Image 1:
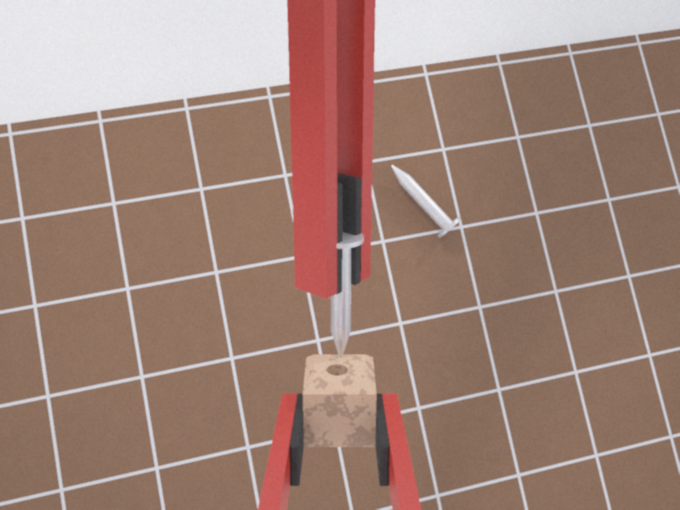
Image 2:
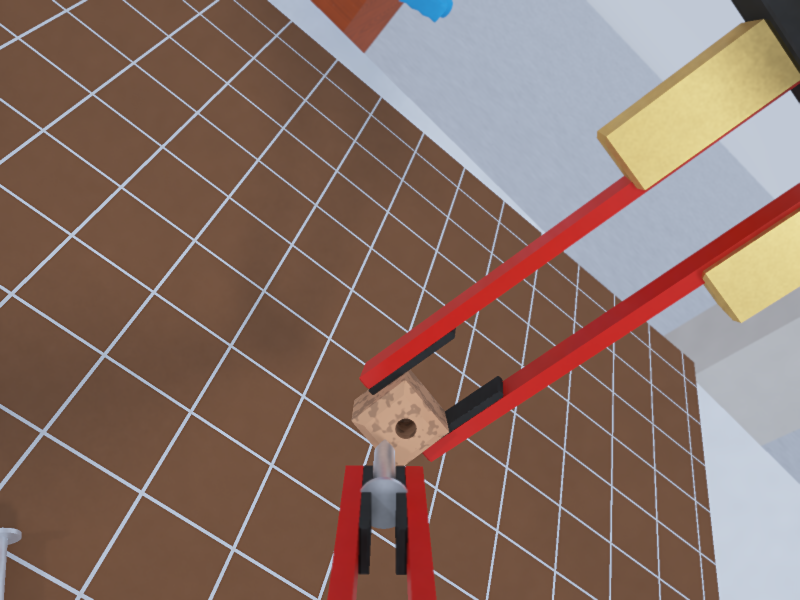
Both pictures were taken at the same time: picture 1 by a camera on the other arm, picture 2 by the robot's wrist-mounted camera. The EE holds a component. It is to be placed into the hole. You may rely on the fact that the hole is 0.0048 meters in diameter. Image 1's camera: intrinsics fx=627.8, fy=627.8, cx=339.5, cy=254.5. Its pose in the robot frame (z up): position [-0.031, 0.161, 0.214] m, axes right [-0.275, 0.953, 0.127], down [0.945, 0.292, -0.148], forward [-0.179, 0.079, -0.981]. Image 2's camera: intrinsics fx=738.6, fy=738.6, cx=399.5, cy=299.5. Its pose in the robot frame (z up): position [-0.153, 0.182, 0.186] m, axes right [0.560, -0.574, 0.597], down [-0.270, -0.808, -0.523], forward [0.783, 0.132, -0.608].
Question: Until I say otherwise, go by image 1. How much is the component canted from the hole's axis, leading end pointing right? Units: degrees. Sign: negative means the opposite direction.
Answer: 0

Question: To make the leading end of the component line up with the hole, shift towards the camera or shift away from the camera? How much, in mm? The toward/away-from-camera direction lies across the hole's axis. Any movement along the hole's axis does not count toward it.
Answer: towards, 5.4 mm

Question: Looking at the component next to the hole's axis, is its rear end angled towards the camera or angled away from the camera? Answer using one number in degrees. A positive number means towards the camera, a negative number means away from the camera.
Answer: 0

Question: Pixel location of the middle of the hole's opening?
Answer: (337, 369)

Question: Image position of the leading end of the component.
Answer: (340, 356)

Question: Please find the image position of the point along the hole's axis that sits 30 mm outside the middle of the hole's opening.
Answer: (337, 245)

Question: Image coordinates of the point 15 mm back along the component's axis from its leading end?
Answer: (340, 298)

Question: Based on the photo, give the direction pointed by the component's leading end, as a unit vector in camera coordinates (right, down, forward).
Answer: [0.00, 0.93, 0.36]

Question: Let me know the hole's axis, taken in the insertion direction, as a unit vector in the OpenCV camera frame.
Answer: [0.00, 0.93, 0.36]

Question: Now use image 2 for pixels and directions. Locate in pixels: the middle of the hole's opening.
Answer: (405, 428)

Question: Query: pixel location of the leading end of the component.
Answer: (384, 440)

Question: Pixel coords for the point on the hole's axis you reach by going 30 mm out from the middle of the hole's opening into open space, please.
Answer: (409, 490)

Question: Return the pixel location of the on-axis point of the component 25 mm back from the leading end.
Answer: (383, 491)

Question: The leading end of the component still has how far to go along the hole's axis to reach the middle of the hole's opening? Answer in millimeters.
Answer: 0.1 mm

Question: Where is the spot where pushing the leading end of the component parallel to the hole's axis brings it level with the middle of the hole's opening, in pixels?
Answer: (384, 440)

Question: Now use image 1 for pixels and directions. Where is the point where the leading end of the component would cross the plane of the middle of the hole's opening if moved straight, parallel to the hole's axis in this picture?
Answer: (340, 357)
